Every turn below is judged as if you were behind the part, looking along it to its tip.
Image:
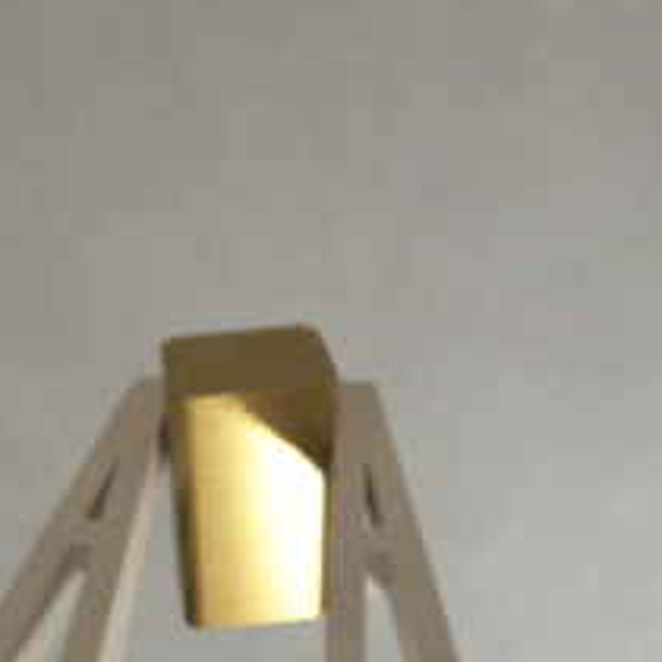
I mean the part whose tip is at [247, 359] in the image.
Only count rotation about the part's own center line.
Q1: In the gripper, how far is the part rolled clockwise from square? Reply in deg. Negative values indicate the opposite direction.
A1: 15
